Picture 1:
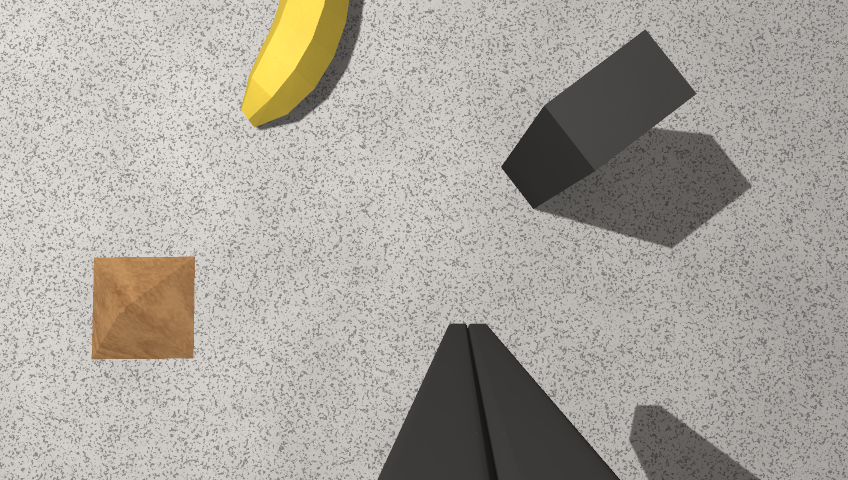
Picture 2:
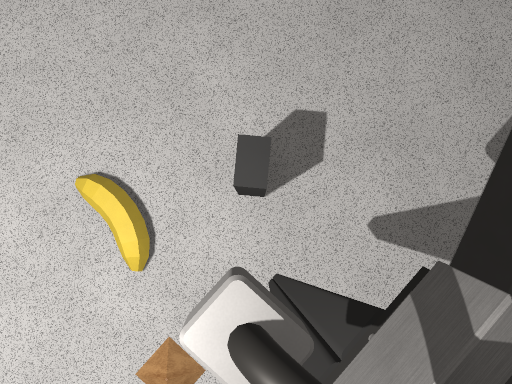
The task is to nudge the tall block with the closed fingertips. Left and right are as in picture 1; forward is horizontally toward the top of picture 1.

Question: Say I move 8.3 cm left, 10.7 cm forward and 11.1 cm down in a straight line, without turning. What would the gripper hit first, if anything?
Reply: Nothing
